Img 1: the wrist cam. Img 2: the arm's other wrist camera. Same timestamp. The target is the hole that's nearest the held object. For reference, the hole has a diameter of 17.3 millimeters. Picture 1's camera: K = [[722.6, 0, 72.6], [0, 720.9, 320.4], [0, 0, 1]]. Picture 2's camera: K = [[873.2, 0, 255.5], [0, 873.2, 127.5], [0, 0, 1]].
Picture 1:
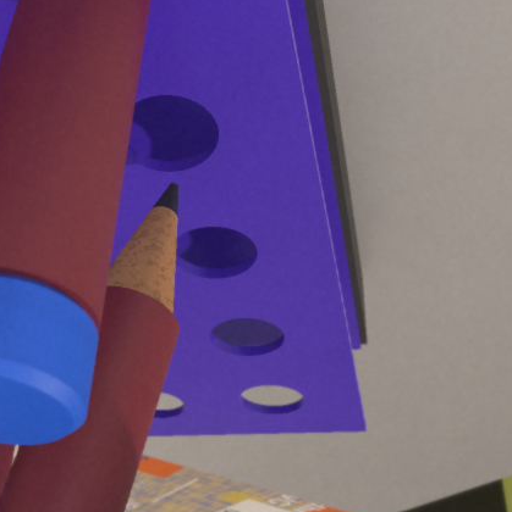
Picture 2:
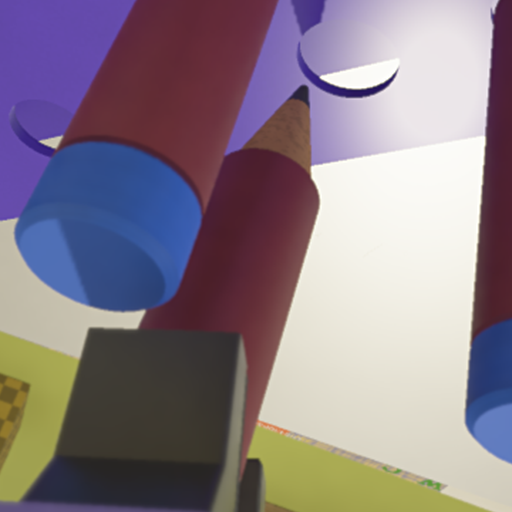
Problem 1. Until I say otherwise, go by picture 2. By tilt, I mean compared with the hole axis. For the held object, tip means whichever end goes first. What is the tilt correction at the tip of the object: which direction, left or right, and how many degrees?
Left, 2.5°

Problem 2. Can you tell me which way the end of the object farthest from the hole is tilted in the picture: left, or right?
Left

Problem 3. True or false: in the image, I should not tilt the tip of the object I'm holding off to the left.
False

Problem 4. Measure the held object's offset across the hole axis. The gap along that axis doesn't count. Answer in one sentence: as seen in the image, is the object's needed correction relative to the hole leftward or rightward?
Its needed correction is rightward.

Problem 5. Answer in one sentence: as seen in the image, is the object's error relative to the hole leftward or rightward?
Its error is leftward.

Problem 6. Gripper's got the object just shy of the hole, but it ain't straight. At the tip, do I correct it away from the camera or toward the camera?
Toward

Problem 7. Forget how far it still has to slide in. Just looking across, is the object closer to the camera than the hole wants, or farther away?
farther away
